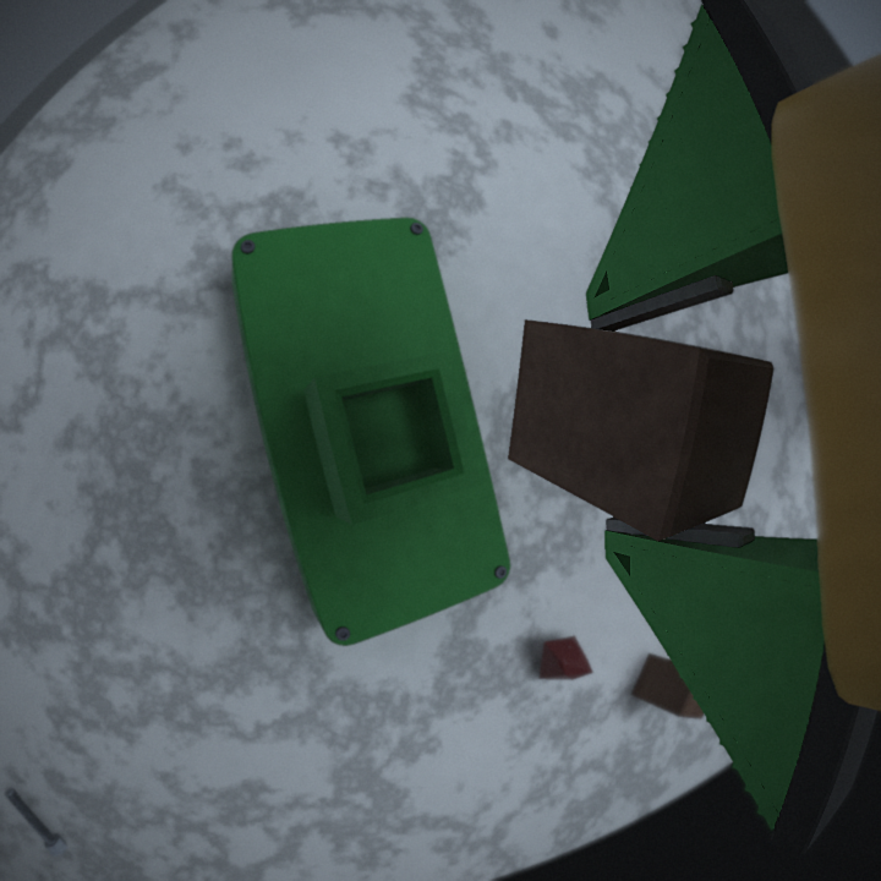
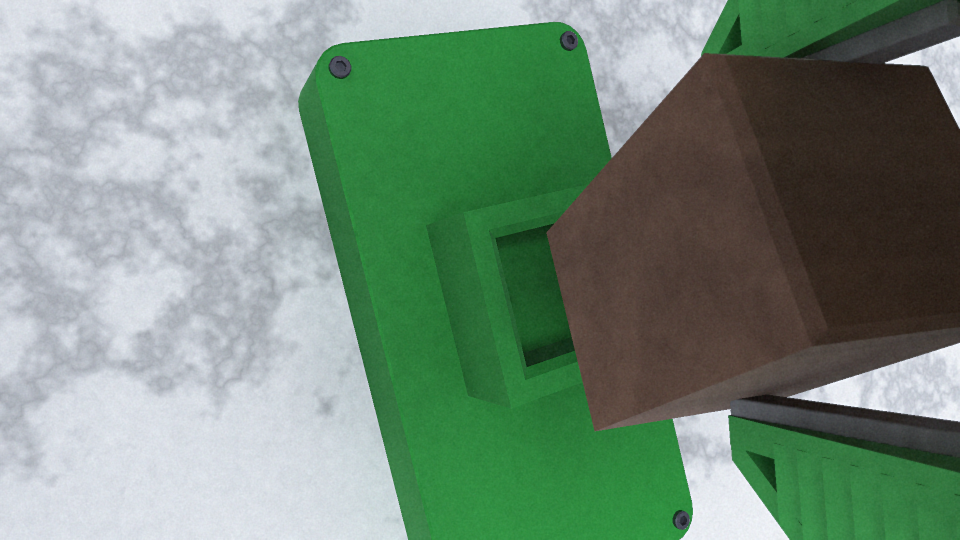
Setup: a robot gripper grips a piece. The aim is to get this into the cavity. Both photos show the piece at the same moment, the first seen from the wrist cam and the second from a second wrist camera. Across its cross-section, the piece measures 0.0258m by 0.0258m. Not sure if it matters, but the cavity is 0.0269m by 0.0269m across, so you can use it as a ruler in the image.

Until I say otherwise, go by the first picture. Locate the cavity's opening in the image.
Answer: [402, 433]
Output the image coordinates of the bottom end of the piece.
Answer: [564, 390]
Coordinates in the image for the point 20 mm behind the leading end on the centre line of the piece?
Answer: [643, 415]
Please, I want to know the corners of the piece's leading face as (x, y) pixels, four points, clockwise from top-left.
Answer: [524, 324], [611, 335], [595, 443], [509, 452]
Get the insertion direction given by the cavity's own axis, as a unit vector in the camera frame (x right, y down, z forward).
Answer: [-0.41, 0.06, 0.91]
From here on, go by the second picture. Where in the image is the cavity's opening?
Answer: [571, 286]
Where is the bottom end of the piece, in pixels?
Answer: [653, 320]
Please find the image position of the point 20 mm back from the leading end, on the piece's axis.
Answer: [751, 260]
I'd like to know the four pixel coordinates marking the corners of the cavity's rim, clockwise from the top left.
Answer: [499, 237], [608, 210], [637, 331], [531, 368]
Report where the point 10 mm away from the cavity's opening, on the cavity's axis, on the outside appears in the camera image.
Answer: [598, 284]
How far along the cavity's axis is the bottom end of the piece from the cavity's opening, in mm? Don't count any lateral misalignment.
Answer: 47.6 mm
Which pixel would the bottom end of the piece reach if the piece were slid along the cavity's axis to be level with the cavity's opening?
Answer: [497, 317]
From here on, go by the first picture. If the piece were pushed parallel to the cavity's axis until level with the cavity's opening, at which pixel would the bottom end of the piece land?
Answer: [458, 413]
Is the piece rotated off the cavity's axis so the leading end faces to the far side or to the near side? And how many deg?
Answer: 2 degrees to the near side
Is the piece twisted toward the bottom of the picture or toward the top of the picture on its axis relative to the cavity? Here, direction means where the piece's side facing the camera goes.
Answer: Up
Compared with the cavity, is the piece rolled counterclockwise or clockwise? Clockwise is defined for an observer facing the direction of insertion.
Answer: Clockwise
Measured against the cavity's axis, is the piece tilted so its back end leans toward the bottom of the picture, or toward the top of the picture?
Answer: Down
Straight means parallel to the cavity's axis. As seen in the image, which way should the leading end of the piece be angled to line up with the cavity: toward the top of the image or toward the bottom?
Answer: bottom
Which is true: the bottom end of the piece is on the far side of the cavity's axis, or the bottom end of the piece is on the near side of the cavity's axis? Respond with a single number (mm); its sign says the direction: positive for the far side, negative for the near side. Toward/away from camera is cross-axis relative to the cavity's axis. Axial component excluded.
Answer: 17.8
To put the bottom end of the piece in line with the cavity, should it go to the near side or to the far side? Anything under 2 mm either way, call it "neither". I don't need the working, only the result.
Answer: Near side
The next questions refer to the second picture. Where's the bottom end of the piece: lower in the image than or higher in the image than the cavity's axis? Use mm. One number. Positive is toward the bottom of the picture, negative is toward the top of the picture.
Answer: 5.8
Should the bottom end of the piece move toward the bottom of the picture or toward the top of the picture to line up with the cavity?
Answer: Up
